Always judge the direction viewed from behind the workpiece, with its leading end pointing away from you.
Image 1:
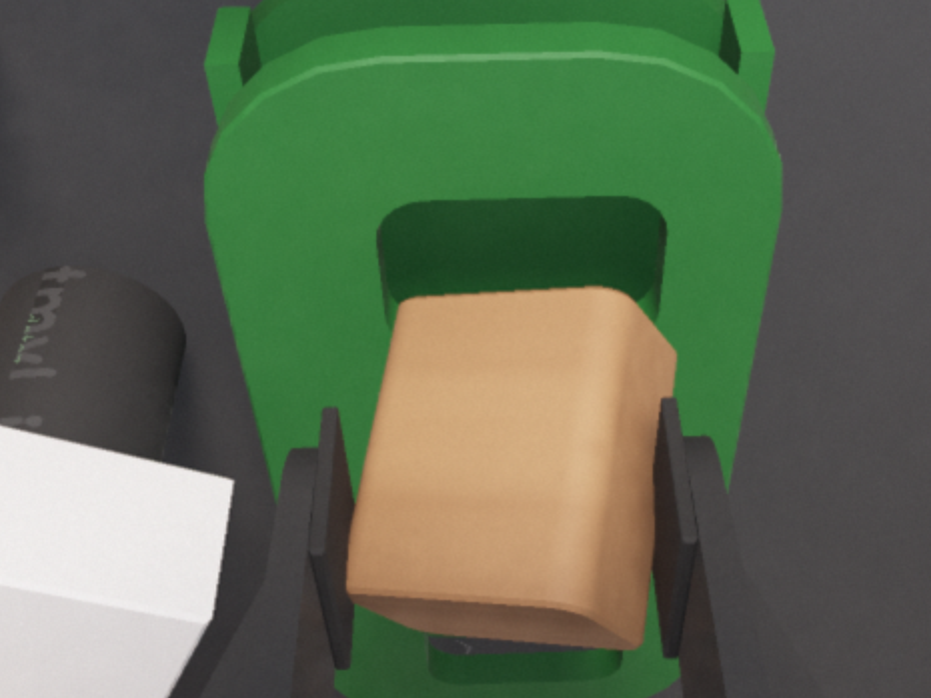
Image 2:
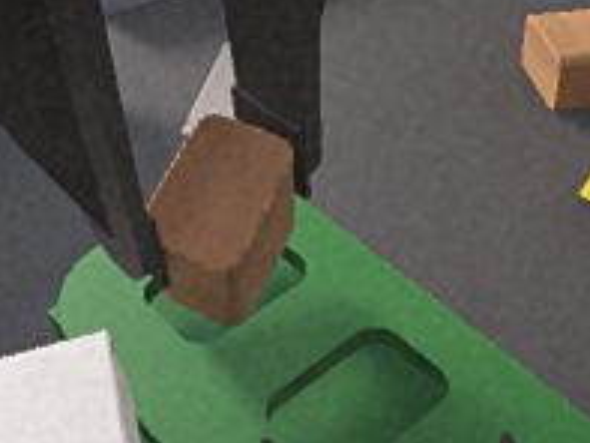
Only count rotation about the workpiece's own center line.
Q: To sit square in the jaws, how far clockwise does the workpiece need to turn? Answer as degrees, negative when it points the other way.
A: 26
